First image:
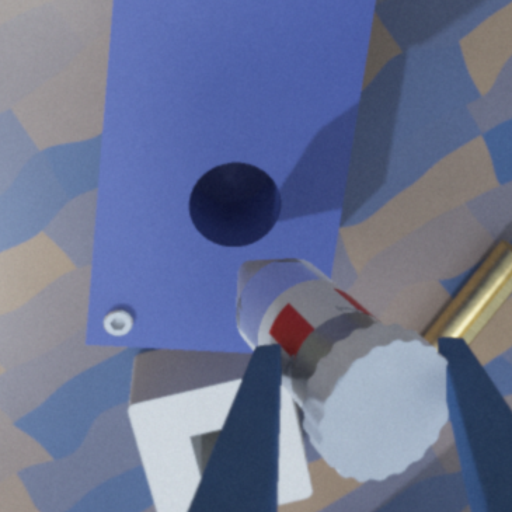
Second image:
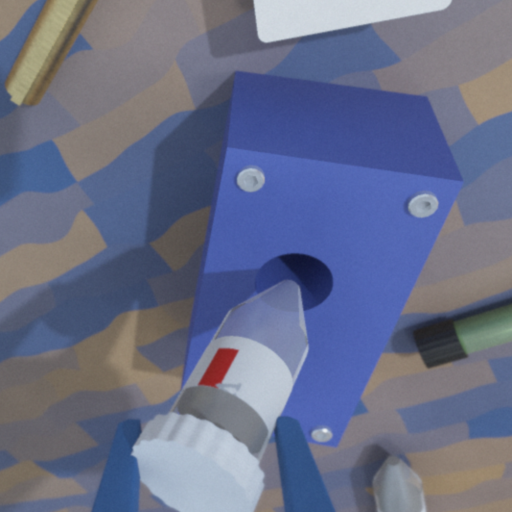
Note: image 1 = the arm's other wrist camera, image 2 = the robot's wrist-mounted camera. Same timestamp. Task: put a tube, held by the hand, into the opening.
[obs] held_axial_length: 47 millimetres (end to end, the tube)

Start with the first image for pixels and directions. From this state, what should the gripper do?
Swing the tube's tail end 19° left, pivoting on its tip. Move the tube 1.0 mm left and 7.8 mm towards the camera. Then slide it straight in.

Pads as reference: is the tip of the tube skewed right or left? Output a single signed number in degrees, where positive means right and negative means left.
-25
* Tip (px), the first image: [248, 271]
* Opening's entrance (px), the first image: [235, 205]
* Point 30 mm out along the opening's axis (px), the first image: [243, 284]
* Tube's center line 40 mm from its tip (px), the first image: [361, 384]
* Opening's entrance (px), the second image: [293, 283]
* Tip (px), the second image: [289, 287]
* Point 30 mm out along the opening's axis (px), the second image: [297, 390]
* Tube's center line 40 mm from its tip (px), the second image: [208, 446]
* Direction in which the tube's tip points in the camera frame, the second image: [0.47, -0.62, 0.63]
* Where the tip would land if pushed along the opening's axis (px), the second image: [288, 254]
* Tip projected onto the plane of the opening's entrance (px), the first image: [245, 244]
